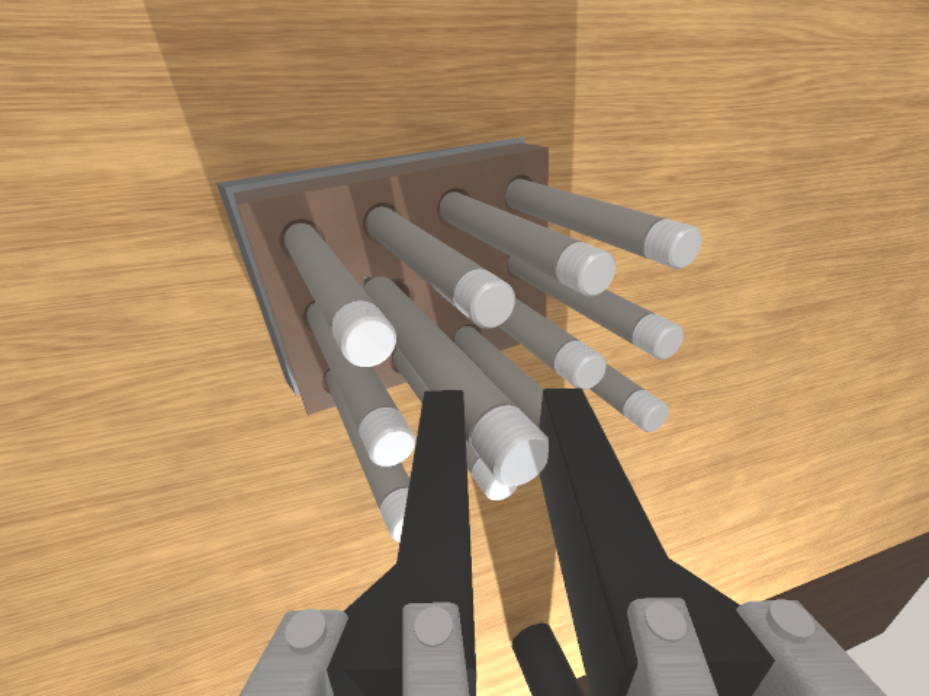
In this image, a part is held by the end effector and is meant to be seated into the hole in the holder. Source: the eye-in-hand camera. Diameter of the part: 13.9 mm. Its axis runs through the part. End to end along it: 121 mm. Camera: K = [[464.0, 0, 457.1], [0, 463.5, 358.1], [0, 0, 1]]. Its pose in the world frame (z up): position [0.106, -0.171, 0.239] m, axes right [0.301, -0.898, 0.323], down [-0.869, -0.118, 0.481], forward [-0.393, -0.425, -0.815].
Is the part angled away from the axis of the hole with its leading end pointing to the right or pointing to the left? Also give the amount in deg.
0°
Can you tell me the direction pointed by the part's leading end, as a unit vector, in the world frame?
[-0.05, 0.10, -0.99]
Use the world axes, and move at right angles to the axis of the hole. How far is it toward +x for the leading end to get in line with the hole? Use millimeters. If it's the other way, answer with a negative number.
-11.7
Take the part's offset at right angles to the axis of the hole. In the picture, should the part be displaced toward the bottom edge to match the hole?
Yes
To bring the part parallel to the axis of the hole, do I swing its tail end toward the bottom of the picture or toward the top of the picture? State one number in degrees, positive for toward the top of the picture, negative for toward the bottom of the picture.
0
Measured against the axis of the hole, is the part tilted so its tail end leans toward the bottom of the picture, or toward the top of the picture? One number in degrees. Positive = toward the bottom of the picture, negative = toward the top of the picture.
0
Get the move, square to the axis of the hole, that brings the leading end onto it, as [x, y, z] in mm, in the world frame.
[-11.7, -22.9, -1.8]
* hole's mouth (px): [396, 297]
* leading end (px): [365, 278]
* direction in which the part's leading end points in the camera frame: [-0.43, -0.45, 0.78]
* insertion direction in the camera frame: [-0.43, -0.45, 0.78]
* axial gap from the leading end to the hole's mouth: 18.3 mm
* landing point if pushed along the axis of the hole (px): [354, 265]
